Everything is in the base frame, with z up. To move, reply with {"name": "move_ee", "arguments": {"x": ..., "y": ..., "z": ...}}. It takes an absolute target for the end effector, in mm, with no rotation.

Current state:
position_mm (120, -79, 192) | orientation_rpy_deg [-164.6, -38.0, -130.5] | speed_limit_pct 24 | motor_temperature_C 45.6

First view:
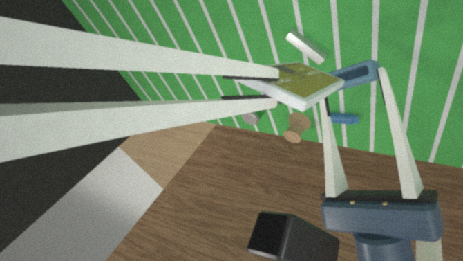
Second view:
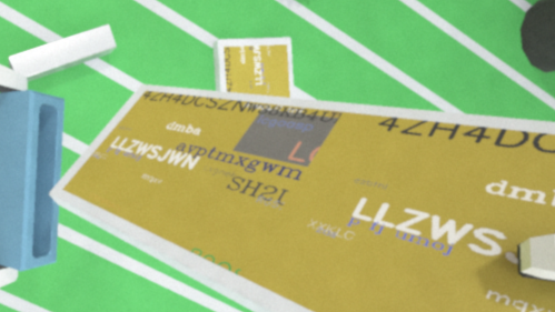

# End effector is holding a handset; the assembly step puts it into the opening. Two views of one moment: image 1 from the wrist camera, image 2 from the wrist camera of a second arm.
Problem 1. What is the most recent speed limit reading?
24%
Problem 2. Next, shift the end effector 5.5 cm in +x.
{"name": "move_ee", "arguments": {"x": 175, "y": -79, "z": 192}}
